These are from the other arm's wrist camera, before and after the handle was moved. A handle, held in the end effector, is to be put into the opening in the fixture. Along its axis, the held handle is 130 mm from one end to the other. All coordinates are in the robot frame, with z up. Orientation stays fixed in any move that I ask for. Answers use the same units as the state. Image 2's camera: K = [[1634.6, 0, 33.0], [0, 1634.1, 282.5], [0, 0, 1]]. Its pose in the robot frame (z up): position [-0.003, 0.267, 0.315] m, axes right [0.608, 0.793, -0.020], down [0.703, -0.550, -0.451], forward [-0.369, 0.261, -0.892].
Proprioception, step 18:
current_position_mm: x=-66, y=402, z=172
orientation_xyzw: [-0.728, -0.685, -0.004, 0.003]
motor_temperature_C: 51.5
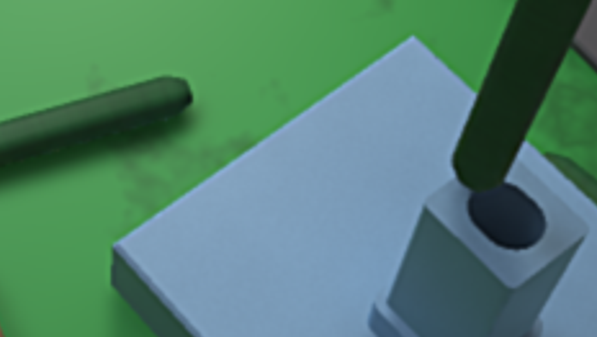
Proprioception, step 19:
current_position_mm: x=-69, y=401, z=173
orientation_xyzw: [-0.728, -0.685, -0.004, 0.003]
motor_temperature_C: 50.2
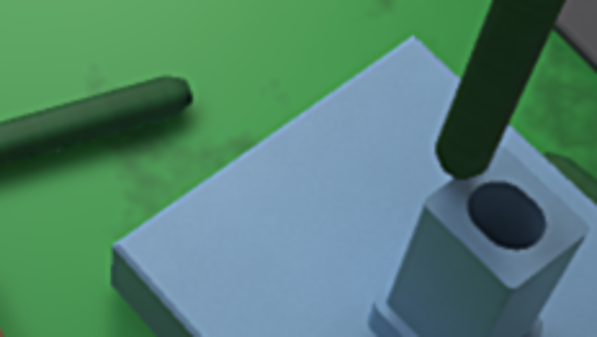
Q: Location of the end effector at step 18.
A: x=-66, y=402, z=172

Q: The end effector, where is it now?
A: x=-69, y=401, z=173
